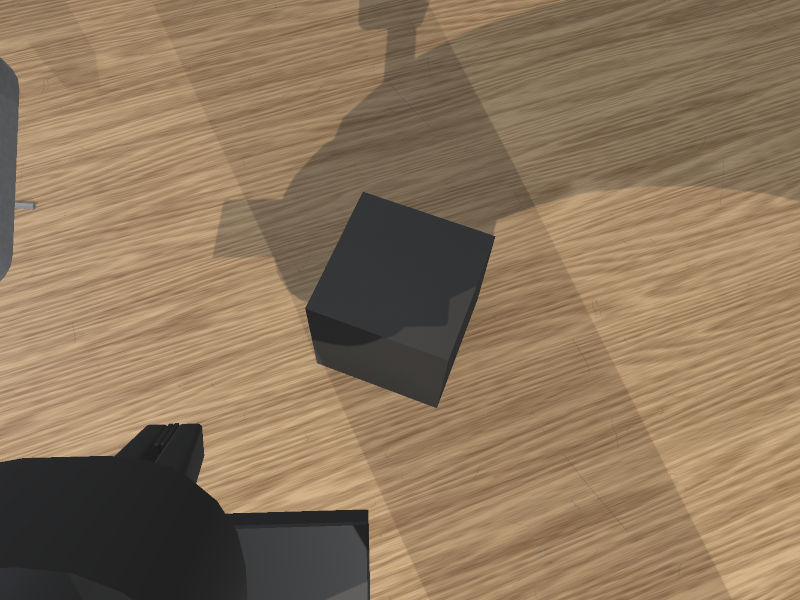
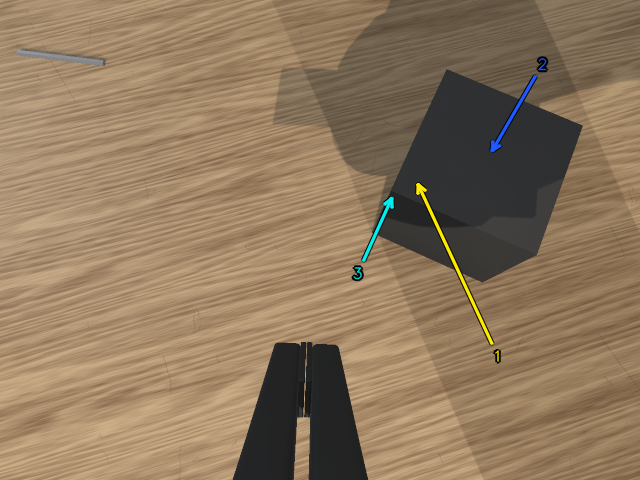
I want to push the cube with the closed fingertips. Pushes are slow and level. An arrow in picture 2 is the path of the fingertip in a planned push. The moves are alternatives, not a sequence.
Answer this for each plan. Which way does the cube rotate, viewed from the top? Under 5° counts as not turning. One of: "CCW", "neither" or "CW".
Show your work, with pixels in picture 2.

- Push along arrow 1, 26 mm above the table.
Center of mass: (466, 184)
Path: (491, 343) to (418, 184)
Looking along the push, its line passes 20 mm left of the center of mass.
Pushing on the left turns it clockwise.
Answer: CW

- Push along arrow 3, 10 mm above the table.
Center of mass: (466, 184)
Path: (363, 260) to (391, 198)
Looking along the push, its line passes 29 mm left of the center of mass.
Pushing on the left turns it clockwise.
Answer: CW
